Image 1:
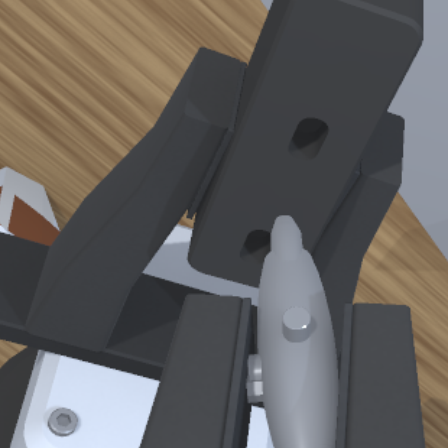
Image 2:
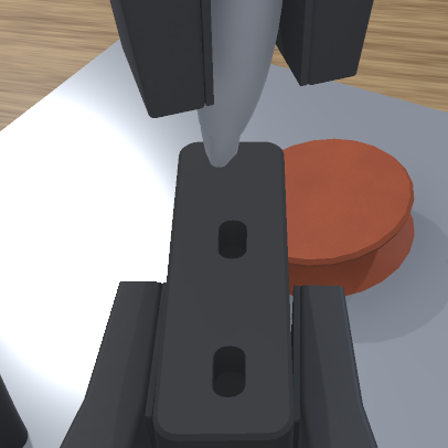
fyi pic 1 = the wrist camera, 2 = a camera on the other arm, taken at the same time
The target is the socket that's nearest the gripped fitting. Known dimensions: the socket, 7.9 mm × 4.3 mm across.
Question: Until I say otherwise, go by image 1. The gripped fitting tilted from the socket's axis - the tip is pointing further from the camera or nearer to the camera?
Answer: Nearer
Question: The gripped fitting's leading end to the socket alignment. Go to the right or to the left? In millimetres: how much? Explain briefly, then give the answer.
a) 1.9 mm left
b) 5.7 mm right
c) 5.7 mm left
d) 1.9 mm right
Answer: Tip at (284, 226), socket at (308, 139)
Gap along the axis ≈ 16.7 mm
Pushed straight in, it lands at (294, 138)
Its miss has a component of 14.0 px to the left
Scale that way ≈ 7.29 px/mm
Offset = 14.0 / 7.29 = 1.9 mm
Answer: d
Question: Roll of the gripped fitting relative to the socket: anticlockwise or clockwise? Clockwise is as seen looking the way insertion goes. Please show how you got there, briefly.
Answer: Across its tip, its midline runs from (275, 226) to (292, 225)
Matched to the socket, that would run from (276, 225) to (292, 227)
So it's rolled about 19° anticlockwise
Answer: Anticlockwise
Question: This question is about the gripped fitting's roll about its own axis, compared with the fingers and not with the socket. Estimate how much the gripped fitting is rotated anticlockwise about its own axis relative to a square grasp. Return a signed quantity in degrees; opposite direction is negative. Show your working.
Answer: Across its tip, its midline runs from (275, 226) to (292, 225)
Square in the fingers, that would run from (275, 226) to (292, 225)
So it's rolled about 0°
Answer: 0
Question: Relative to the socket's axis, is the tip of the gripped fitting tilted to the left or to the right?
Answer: Left
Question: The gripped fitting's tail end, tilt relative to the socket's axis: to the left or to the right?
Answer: Right
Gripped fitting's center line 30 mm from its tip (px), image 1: (305, 435)
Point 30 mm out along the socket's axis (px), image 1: (291, 307)
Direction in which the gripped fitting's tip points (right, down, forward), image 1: [-0.12, -0.77, 0.63]
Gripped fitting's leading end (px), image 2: (215, 156)
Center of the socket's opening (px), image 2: (232, 239)
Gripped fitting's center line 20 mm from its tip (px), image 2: (237, 30)
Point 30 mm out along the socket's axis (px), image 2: (226, 71)
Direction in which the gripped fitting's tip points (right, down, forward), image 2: [-0.18, 0.69, 0.70]
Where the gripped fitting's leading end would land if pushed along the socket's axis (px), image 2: (220, 242)
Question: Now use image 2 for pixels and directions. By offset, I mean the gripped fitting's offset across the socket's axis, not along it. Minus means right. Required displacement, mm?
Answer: -1.9 mm
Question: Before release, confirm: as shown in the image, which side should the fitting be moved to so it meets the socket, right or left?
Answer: Right
